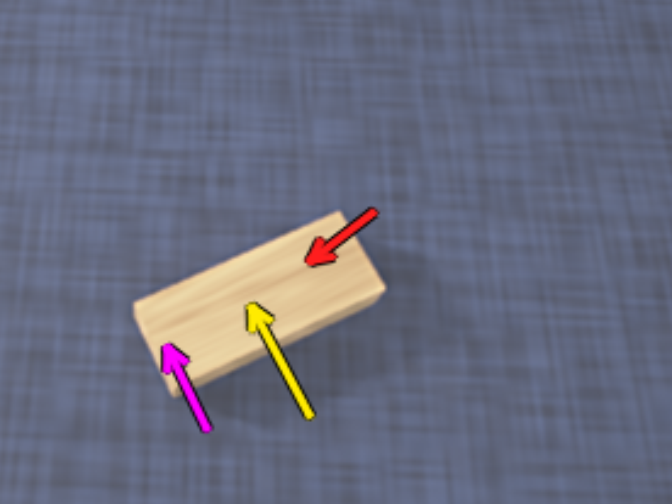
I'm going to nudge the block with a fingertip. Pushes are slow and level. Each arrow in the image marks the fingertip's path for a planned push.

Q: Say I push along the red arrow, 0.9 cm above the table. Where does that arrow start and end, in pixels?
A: From (373, 212) to (310, 260)

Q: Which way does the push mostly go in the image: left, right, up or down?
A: left

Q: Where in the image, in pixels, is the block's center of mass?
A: (257, 303)

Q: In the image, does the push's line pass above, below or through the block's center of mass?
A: Through it

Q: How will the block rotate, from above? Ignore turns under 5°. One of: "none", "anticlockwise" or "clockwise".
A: none
